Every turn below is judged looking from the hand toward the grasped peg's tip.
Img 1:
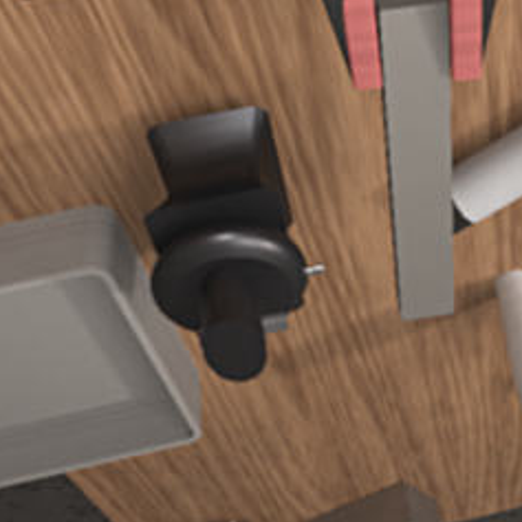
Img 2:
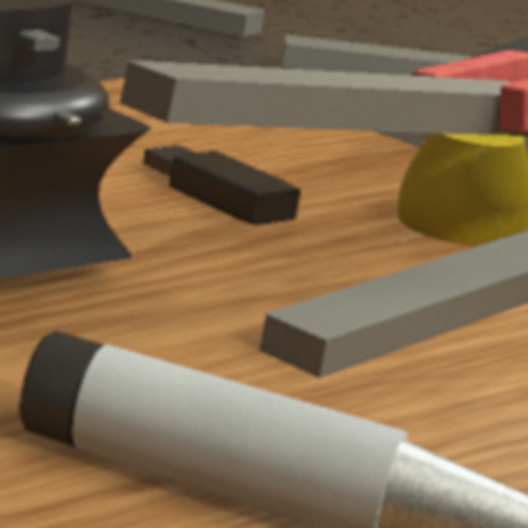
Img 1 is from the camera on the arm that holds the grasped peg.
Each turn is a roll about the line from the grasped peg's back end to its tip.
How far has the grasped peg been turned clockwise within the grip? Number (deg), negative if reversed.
-6
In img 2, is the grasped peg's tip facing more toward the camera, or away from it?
Toward
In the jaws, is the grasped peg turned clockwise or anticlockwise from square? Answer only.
Anticlockwise
